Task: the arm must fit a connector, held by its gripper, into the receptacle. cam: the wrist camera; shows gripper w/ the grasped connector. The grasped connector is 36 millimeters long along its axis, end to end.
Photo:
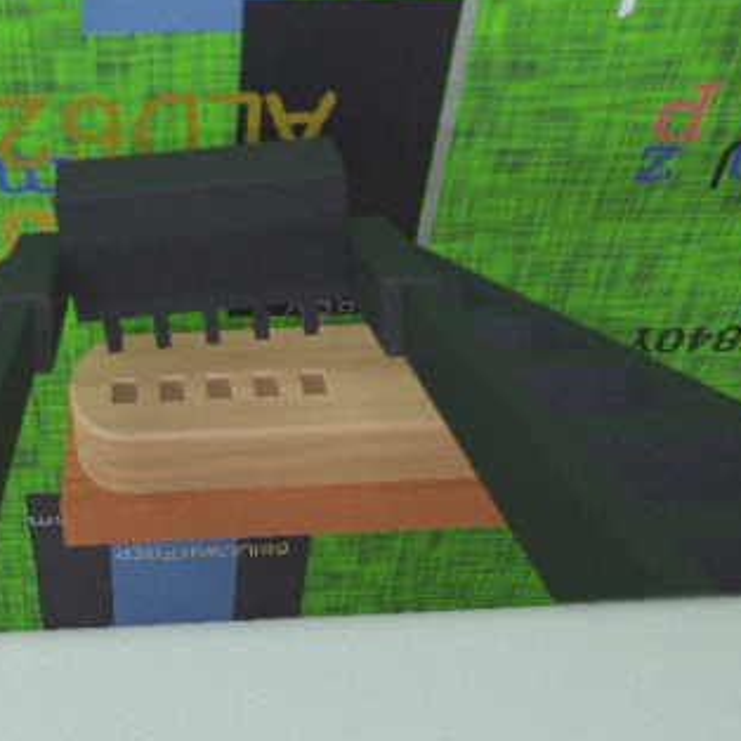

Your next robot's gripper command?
Swing the connector's rear end 3.7° right, pivoting on its leading end. Move the connector 1 mm right and 1 mm towards the camera. Then slide it straight in.
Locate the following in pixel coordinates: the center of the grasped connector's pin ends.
(212, 338)
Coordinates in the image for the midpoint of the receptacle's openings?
(219, 386)
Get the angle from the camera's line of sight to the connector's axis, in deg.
40.0°
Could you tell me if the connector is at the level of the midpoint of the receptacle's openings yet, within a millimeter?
No
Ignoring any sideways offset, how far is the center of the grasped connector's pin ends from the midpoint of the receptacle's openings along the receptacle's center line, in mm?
10 mm
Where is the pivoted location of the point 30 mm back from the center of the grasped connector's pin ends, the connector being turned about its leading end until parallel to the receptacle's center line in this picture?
(212, 195)
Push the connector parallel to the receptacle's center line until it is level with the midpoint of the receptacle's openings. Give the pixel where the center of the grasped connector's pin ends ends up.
(212, 380)
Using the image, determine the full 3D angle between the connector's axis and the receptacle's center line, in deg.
3.7°
